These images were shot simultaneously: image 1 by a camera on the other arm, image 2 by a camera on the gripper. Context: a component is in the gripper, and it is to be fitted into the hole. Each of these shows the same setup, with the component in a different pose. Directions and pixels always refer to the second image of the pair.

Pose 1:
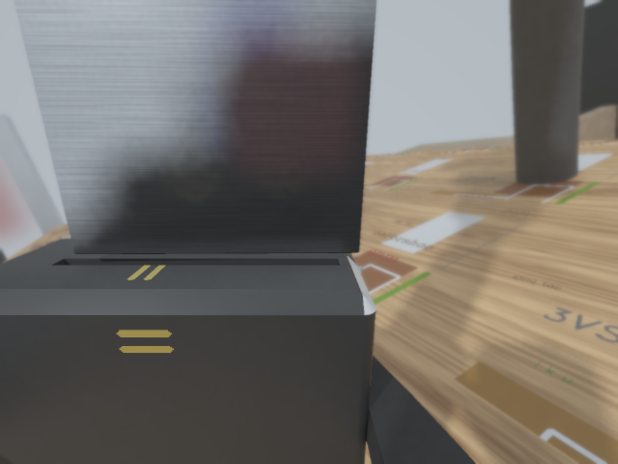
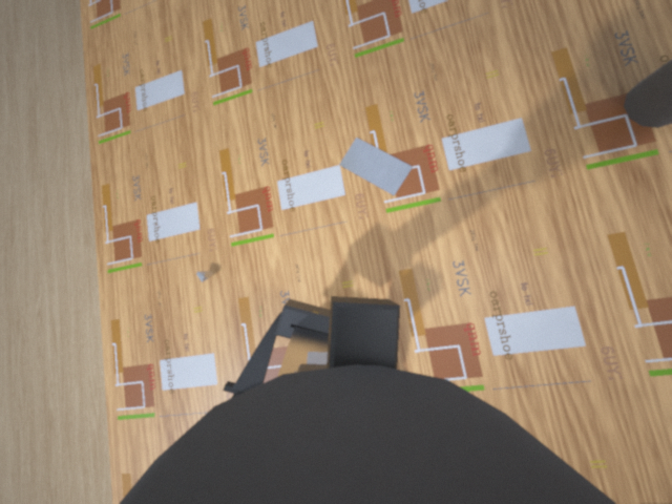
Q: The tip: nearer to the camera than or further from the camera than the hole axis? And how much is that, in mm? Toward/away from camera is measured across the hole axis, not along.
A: Further, 0.8 mm
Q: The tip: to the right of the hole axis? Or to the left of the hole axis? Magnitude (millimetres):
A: Right, 3.5 mm
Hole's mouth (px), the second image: (315, 331)

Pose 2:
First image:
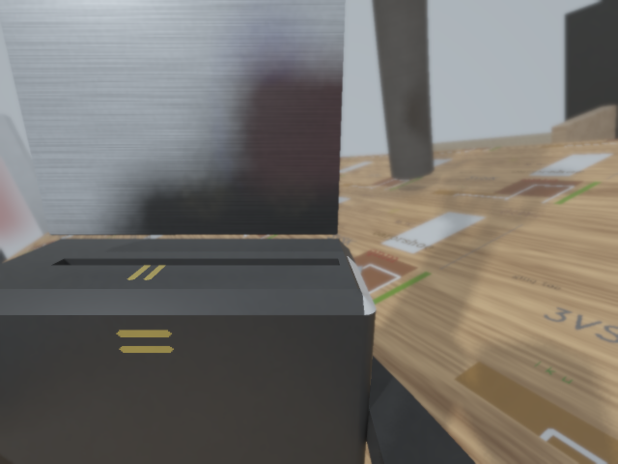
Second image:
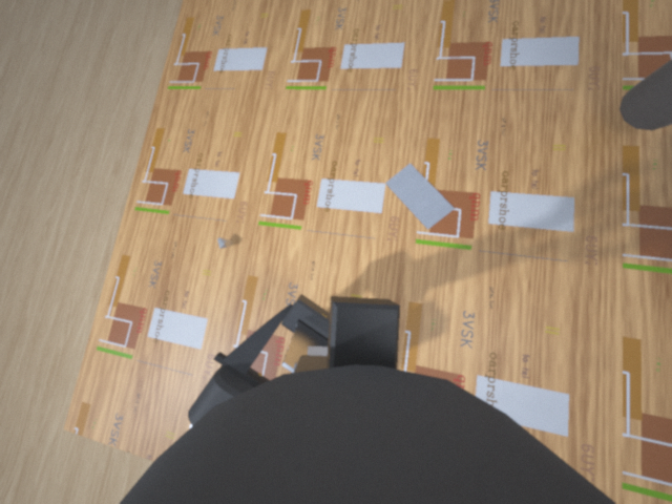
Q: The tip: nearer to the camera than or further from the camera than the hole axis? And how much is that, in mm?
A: 0.0 mm
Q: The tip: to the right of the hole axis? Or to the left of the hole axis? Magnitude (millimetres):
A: 0.0 mm
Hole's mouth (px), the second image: (318, 334)

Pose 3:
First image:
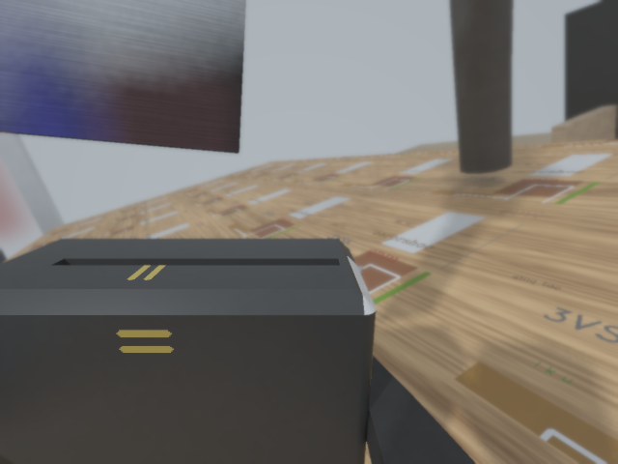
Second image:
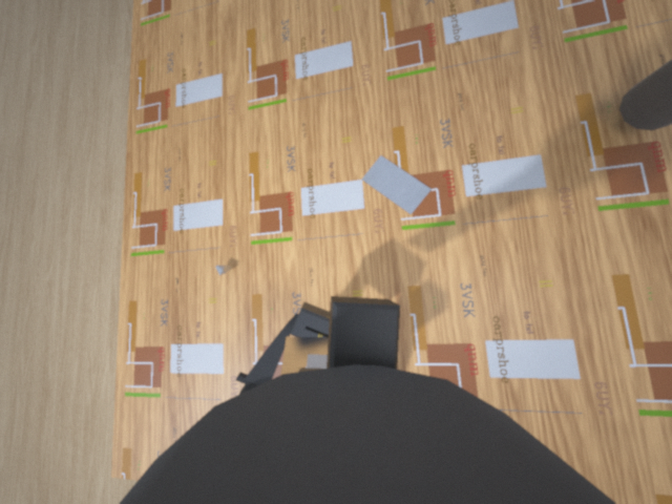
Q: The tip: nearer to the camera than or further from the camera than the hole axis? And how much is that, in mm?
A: Nearer, 3.6 mm
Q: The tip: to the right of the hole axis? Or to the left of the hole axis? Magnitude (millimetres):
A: Left, 14.4 mm
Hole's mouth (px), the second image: (327, 336)

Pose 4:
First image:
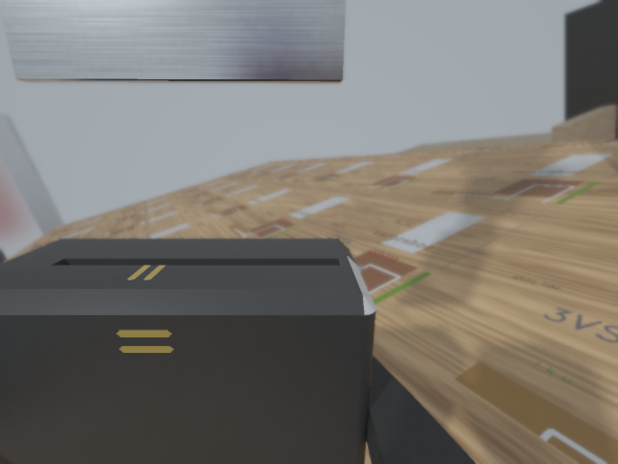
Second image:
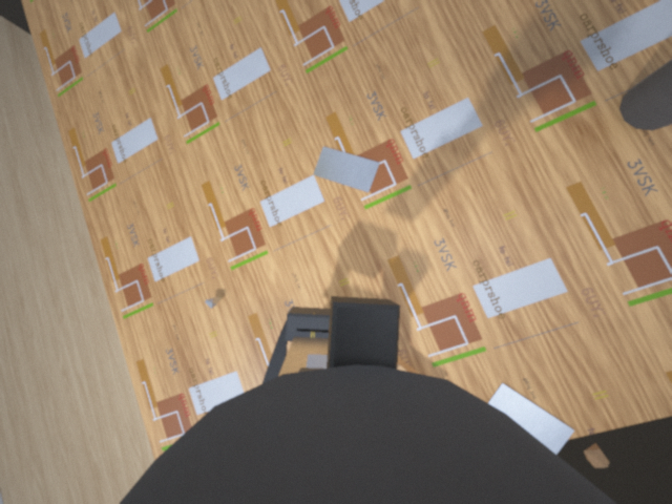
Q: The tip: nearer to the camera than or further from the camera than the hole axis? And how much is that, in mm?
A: Nearer, 0.3 mm
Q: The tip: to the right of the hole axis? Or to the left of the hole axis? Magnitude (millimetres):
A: 0.0 mm
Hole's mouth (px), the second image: (319, 330)
